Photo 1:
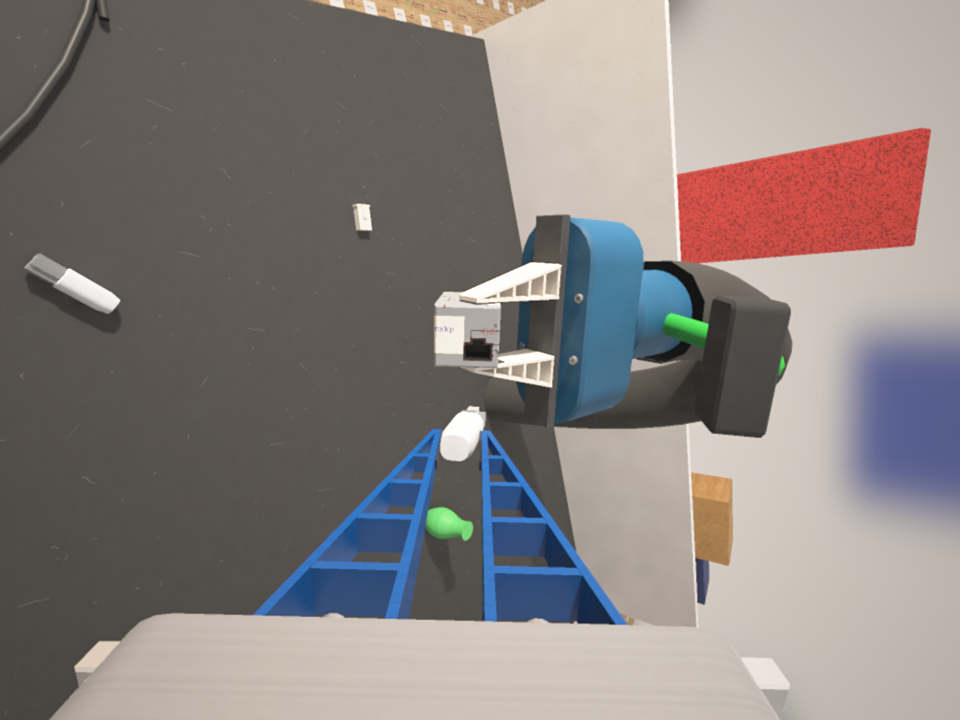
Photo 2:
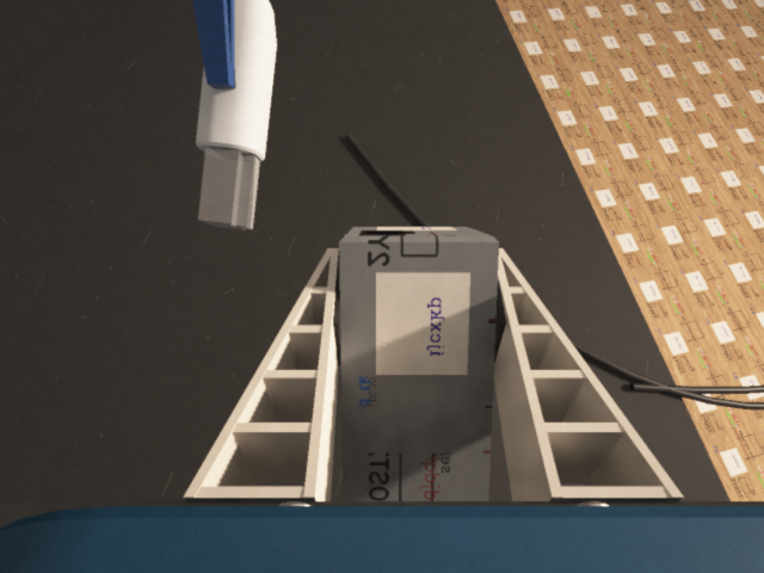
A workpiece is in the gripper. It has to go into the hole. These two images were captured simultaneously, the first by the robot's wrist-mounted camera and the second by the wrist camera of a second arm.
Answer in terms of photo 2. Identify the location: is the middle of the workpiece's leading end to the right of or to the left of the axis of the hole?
left
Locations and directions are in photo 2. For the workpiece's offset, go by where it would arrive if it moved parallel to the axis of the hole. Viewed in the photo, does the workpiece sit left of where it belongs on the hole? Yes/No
Yes
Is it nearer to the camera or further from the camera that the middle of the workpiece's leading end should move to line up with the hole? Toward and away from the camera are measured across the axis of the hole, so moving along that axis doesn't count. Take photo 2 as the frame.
nearer
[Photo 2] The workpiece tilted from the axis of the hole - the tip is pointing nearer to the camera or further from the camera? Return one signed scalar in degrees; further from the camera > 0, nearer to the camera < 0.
-8
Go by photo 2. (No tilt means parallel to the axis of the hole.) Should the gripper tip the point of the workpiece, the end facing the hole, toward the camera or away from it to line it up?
Away from it
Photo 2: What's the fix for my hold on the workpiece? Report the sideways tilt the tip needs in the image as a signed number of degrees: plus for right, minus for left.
8°
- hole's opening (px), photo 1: x=477, y=351
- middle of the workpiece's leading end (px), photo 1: x=473, y=417
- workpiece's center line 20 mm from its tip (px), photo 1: x=466, y=429
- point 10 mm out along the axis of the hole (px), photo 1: x=477, y=356
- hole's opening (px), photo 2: x=382, y=232
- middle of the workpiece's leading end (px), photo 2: x=223, y=225
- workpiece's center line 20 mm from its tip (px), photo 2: x=233, y=130
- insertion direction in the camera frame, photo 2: [0.00, 0.98, 0.18]
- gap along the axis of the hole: 1 mm
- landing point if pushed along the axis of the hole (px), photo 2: x=223, y=232
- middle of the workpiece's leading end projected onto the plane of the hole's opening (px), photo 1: x=473, y=416
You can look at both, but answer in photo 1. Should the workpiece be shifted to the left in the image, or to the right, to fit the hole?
It should be shifted to the right.
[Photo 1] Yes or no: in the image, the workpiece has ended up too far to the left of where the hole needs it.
Yes
